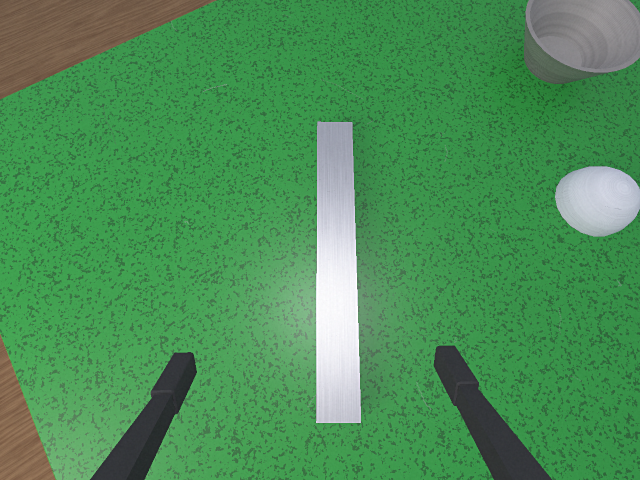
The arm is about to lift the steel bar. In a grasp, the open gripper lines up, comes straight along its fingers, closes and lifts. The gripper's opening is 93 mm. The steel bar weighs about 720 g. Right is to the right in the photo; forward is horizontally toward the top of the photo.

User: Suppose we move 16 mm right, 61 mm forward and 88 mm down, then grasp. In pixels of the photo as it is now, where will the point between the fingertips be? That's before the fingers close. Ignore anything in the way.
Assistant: (339, 255)

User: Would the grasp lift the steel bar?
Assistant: Yes.
